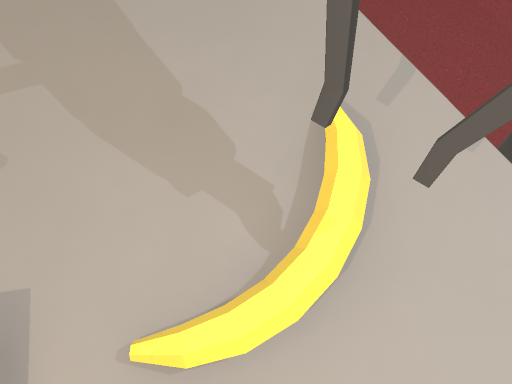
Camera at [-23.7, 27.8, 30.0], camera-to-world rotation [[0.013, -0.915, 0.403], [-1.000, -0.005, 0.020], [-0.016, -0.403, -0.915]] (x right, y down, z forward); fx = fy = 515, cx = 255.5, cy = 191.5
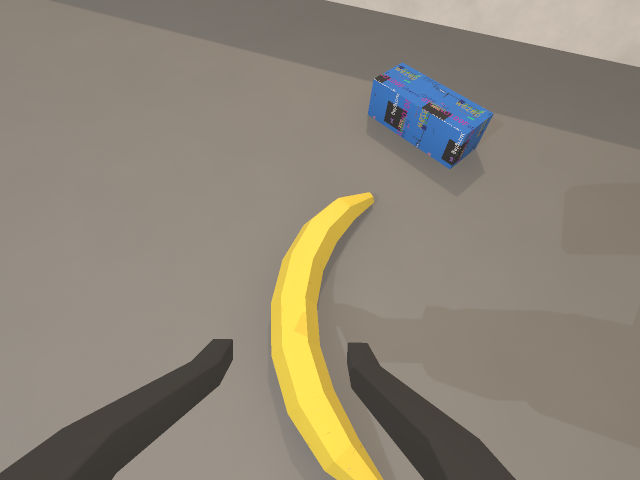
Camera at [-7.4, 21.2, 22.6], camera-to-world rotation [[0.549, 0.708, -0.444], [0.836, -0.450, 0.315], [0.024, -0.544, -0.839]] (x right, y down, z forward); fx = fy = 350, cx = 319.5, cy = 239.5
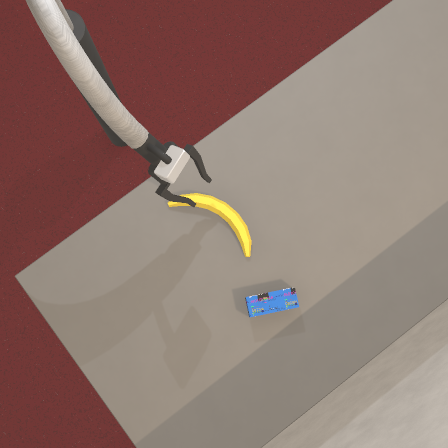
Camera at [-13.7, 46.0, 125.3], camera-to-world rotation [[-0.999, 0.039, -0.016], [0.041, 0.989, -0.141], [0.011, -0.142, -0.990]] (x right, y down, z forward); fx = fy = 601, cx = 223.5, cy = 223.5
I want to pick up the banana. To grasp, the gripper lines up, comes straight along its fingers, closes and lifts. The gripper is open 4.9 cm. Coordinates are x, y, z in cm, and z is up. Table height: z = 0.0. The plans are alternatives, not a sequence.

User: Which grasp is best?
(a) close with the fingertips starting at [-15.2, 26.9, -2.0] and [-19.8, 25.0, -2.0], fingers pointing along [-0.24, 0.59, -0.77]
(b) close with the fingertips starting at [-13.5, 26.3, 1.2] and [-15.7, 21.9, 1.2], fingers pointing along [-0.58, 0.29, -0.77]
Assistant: (b)

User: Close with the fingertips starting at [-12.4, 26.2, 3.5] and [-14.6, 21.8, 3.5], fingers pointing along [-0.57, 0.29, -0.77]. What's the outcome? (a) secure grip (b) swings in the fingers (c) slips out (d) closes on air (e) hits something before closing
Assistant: d

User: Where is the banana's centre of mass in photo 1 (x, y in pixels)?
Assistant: [296, 249]

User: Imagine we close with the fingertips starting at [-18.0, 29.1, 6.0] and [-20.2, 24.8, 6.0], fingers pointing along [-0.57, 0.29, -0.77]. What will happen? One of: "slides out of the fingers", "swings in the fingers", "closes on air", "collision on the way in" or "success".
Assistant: closes on air

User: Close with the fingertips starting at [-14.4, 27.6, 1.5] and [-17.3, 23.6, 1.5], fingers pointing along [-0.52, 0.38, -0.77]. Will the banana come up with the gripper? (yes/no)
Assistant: yes
